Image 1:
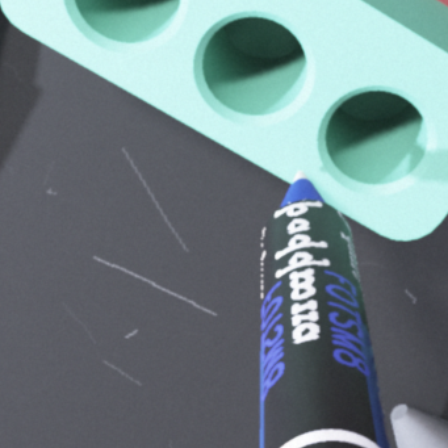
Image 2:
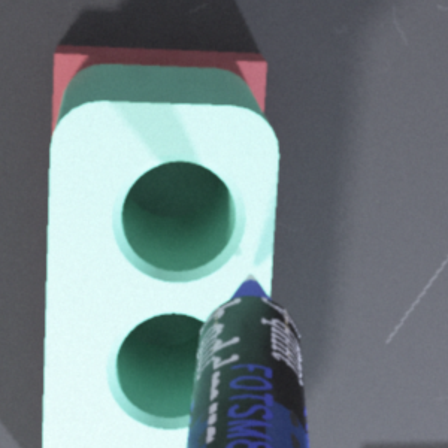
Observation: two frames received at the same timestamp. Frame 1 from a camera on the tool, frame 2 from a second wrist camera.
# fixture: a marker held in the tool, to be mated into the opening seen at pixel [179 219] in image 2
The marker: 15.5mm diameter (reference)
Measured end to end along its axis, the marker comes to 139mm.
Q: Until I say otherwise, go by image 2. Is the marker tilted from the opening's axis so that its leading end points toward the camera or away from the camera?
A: away
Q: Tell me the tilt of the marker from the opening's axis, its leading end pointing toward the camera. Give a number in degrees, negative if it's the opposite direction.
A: -3
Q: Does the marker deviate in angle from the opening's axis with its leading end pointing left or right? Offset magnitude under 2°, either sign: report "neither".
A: right
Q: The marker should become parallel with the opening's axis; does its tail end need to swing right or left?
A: right
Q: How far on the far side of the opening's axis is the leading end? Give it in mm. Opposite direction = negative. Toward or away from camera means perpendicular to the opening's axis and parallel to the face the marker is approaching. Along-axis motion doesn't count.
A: 12.7
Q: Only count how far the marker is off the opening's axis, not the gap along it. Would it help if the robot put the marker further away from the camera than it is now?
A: No
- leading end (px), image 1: (301, 174)
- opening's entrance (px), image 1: (376, 141)
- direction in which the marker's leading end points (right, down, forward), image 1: [-0.07, -0.29, 0.96]
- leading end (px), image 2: (250, 277)
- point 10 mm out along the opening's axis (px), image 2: (181, 235)
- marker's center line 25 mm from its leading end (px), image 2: (249, 326)
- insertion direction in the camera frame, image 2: [-0.10, -0.20, 0.97]
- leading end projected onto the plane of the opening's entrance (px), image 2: (249, 272)
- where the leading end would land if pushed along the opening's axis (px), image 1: (301, 168)
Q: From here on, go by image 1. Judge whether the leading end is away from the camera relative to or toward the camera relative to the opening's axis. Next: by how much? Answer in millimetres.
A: 6.2 mm away
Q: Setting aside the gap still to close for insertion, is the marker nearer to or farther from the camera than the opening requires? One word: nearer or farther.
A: farther
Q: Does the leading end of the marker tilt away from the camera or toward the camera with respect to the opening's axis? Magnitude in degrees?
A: 5° away
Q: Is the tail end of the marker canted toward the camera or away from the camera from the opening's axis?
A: toward
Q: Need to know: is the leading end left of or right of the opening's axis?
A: left
